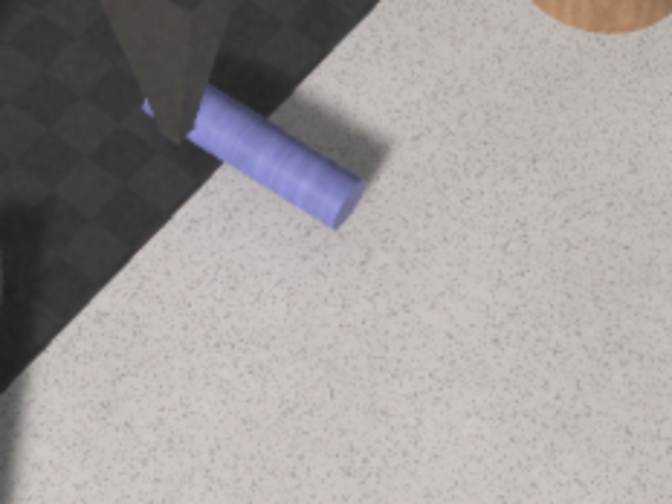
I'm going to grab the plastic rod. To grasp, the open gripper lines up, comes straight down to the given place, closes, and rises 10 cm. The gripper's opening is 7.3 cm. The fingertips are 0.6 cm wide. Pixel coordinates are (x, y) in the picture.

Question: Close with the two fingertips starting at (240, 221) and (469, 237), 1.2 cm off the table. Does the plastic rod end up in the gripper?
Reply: No
